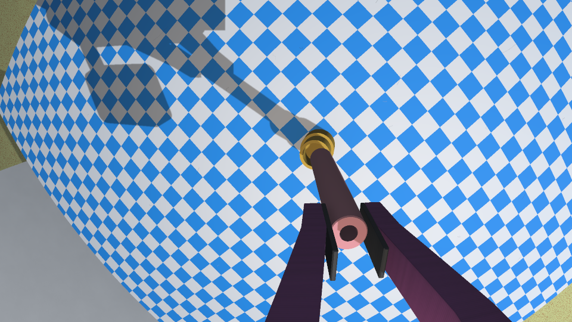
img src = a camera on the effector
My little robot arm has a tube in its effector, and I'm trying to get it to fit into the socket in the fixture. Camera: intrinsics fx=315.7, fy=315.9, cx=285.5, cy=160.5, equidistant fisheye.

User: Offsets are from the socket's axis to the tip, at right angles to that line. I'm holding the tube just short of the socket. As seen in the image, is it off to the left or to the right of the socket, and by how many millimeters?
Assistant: To the right, 5.2 mm
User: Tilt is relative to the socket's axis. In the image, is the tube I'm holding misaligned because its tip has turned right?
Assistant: No
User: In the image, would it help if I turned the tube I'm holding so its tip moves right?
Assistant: Yes
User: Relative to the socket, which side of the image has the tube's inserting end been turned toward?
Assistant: Left
